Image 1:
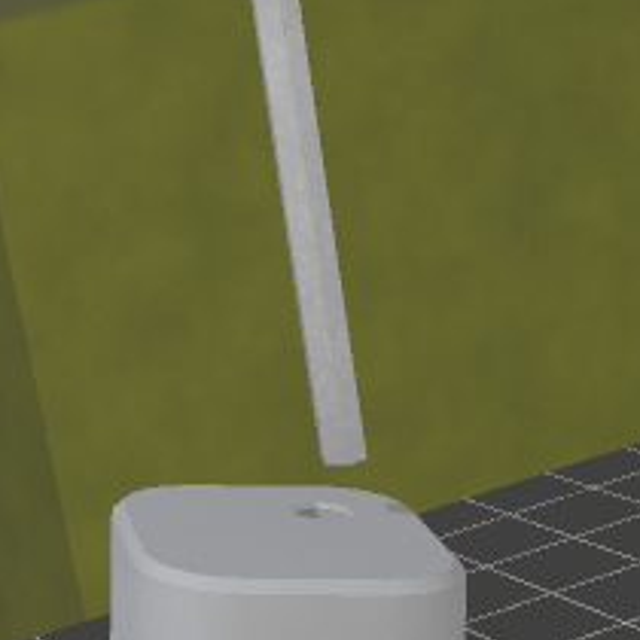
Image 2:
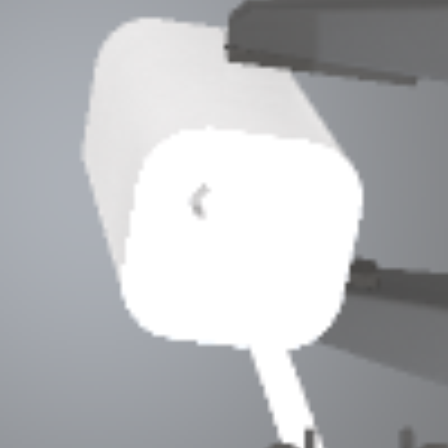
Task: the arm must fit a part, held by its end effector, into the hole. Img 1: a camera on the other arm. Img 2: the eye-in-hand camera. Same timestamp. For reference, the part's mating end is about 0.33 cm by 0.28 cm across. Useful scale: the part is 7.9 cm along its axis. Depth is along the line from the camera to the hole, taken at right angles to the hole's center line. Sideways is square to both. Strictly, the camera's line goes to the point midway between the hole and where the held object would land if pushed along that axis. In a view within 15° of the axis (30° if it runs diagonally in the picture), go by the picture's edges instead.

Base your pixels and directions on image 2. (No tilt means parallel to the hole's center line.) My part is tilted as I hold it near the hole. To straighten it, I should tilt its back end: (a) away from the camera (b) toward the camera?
b
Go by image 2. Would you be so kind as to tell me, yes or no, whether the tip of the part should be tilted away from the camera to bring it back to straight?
Yes
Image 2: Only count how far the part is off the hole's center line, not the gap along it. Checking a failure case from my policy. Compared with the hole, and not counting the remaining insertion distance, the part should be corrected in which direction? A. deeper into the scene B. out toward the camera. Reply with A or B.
A
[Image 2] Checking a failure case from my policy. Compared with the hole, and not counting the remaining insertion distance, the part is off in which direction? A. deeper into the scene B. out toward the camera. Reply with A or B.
B
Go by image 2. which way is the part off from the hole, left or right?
right
